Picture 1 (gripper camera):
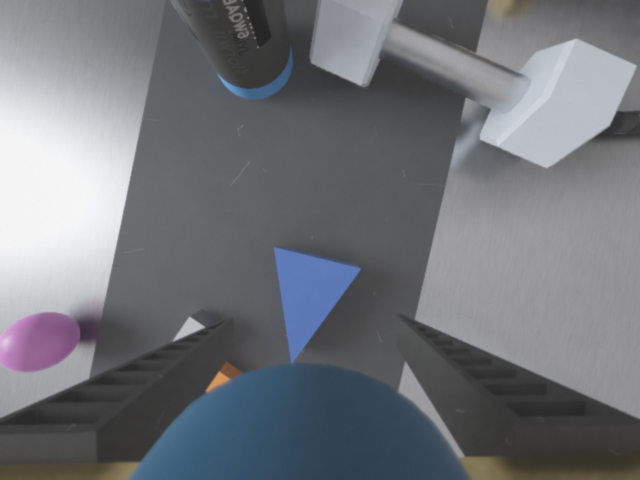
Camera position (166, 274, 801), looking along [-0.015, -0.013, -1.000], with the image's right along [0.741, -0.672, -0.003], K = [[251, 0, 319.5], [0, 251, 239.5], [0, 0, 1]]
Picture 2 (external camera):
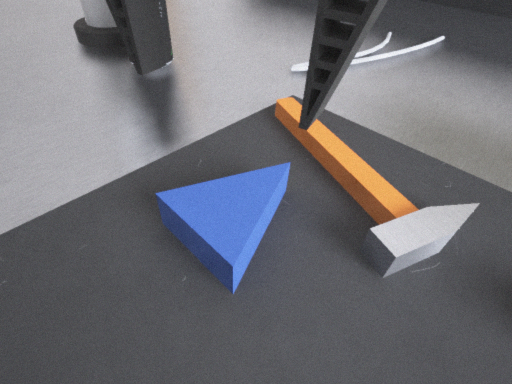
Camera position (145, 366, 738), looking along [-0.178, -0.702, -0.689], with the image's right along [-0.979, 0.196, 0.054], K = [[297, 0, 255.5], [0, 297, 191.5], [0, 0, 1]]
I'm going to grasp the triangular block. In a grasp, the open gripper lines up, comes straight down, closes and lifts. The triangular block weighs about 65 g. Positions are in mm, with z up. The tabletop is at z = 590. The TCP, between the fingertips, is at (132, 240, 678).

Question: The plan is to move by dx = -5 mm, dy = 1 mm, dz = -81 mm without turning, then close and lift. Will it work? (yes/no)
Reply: yes

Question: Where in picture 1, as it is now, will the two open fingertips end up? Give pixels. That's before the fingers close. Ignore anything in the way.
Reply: (262, 297) and (360, 296)

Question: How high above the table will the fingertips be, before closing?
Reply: 7 mm

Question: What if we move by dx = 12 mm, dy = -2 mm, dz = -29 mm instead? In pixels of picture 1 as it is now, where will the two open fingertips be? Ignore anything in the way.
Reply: (266, 303) and (398, 301)

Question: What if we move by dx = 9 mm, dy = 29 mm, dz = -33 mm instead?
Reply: (232, 268) and (360, 266)

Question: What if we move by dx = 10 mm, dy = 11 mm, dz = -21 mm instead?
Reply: (245, 293) and (384, 291)

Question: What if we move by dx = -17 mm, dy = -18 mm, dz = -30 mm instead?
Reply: (250, 354) and (380, 351)

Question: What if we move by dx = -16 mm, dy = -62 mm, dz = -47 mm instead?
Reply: (301, 388) and (418, 386)

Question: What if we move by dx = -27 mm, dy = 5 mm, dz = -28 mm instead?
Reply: (211, 338) and (343, 336)

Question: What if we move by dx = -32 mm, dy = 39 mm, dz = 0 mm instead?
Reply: (132, 319) and (294, 316)

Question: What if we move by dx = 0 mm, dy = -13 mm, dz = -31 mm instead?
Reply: (264, 329) and (394, 327)
